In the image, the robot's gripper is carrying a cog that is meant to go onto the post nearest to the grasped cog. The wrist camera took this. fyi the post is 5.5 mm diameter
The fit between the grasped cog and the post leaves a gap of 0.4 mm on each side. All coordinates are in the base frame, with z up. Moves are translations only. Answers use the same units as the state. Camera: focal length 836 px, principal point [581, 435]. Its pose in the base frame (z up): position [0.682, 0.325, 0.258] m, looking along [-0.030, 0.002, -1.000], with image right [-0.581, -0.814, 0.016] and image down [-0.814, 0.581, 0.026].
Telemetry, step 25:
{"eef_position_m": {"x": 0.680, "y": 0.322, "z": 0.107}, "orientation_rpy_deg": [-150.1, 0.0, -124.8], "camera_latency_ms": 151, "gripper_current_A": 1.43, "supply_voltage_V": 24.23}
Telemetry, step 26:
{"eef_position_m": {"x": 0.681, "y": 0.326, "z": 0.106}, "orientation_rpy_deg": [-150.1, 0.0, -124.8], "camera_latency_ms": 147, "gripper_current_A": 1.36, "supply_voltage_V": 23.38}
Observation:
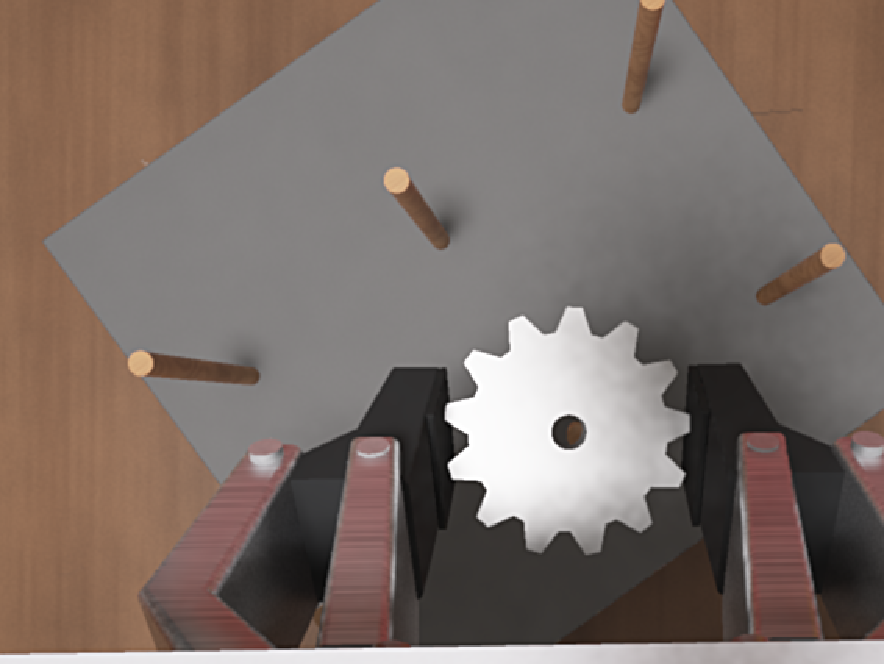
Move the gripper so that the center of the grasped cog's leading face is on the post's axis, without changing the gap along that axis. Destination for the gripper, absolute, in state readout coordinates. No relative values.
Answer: {"x": 0.678, "y": 0.325, "z": 0.106}
